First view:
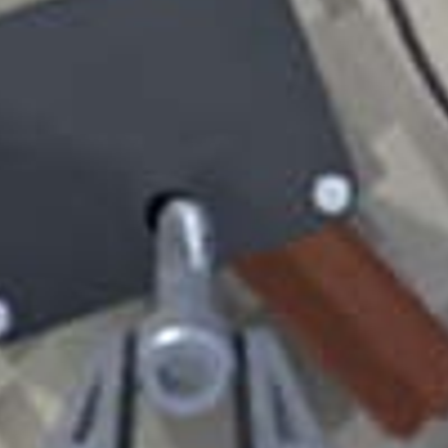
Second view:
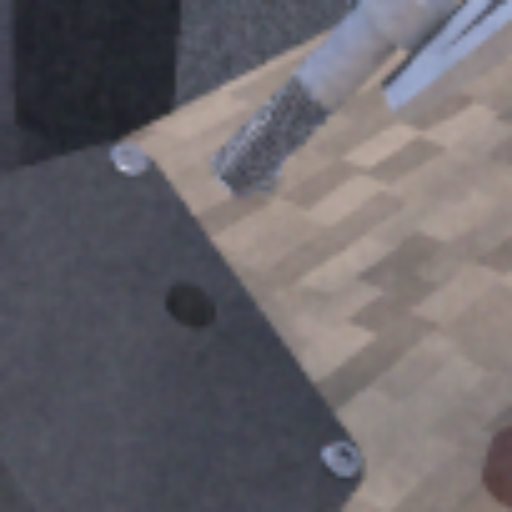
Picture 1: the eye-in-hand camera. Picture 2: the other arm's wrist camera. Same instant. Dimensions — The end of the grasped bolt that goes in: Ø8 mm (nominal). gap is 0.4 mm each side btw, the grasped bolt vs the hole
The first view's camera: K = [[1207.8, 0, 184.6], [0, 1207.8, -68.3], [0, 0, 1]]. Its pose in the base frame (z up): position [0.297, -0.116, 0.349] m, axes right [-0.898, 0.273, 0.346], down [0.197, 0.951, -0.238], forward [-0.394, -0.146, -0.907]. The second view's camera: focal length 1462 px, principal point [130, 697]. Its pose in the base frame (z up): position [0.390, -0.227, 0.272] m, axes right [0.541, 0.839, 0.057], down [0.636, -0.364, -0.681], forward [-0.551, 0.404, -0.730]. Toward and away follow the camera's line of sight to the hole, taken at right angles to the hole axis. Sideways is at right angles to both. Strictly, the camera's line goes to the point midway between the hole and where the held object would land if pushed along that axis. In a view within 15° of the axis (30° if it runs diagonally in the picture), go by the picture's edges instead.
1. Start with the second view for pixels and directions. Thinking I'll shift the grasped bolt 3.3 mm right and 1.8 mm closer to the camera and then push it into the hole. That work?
Not yet. Swing the grasped bolt's rear end 16.4° left and 13.9° closer to the camera, pivoting on its leading end. Then make that move, and slide it straight in.

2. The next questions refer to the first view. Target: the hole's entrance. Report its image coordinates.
[169, 215]

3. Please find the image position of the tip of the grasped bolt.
[185, 223]

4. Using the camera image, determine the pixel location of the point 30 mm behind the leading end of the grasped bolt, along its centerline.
[185, 336]

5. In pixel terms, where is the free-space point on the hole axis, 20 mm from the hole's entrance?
[164, 229]

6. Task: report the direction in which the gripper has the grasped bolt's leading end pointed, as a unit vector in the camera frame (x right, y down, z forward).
[0.00, -0.25, 0.97]

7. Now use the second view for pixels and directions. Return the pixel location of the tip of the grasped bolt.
[230, 177]

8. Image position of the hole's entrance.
[190, 305]

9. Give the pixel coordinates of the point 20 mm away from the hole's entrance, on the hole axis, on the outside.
[233, 221]

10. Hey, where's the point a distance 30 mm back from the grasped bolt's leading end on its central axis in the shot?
[378, 26]

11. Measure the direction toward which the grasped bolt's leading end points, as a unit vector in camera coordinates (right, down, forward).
[-0.60, 0.42, 0.68]

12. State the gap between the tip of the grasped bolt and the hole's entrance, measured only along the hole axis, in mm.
25.4 mm

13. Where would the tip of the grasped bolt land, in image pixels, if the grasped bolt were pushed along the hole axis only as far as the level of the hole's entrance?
[176, 288]

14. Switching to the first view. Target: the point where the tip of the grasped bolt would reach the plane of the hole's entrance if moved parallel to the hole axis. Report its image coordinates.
[188, 205]

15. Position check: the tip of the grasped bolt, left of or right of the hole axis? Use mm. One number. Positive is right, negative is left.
+3.4

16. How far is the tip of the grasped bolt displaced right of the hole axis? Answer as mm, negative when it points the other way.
+3.4
